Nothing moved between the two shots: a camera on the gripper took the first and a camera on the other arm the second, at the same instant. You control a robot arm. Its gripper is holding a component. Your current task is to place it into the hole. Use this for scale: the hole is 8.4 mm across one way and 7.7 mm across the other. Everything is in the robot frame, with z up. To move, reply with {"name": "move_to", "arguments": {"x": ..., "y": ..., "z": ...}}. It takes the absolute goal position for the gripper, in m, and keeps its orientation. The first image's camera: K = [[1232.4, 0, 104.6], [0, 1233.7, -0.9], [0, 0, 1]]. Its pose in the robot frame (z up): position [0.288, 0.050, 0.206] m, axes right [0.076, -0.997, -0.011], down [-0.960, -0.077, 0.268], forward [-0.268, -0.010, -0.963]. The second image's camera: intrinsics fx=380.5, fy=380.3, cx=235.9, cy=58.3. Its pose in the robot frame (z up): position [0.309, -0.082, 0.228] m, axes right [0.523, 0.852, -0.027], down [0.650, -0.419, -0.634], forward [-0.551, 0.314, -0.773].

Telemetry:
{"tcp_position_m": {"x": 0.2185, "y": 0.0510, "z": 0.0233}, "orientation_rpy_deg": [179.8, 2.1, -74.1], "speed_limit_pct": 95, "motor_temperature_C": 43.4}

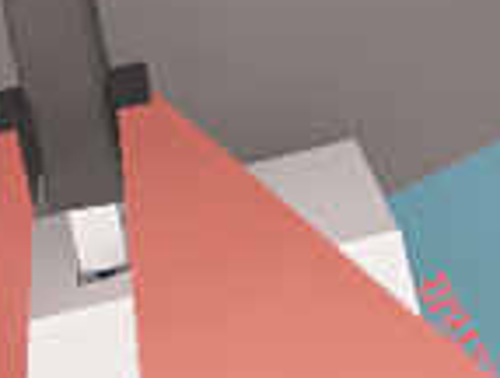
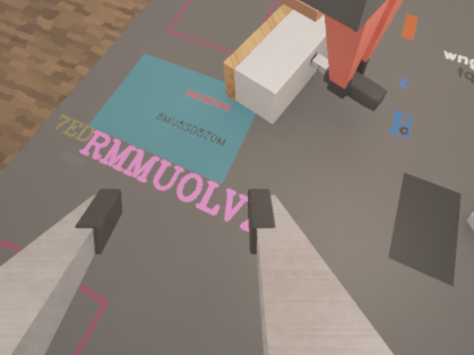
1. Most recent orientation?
[179.8, 2.1, -74.1]
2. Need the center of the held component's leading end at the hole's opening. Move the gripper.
{"name": "move_to", "arguments": {"x": 0.2165, "y": 0.0514, "z": 0.0224}}
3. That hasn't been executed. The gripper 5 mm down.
{"name": "move_to", "arguments": {"x": 0.2185, "y": 0.0510, "z": 0.0183}}
